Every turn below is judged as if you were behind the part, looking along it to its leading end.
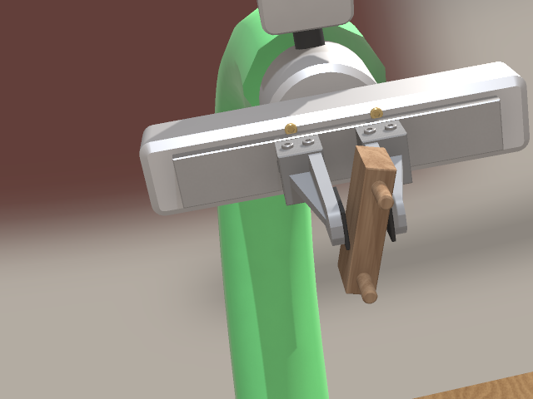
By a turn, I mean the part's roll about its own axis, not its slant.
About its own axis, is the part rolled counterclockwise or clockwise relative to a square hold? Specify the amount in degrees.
15.8° counterclockwise
